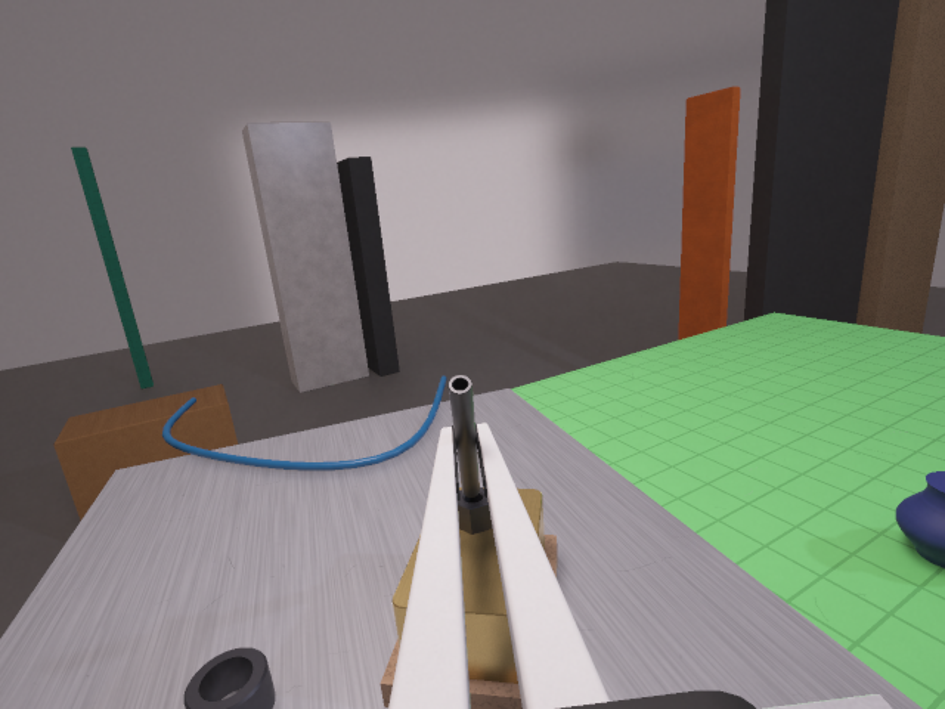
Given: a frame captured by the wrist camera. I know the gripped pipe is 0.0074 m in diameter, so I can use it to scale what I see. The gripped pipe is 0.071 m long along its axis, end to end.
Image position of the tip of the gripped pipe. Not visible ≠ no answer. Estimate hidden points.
(470, 489)

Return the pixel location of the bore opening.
(473, 496)

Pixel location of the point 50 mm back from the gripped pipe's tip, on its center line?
(463, 421)

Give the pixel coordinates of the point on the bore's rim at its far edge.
(472, 491)

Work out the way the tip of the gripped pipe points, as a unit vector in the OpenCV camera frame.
[0.04, 0.66, 0.75]

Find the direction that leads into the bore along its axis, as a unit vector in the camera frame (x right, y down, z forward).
[0.09, 0.95, 0.29]

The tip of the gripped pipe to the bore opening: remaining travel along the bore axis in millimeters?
4.2 mm

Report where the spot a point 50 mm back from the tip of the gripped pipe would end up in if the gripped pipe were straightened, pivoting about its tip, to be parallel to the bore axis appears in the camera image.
(459, 374)

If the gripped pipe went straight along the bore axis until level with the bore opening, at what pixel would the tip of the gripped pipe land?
(471, 498)

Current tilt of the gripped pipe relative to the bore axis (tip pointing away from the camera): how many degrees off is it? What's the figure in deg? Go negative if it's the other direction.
32

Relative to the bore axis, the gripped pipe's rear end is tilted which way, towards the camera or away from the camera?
Towards
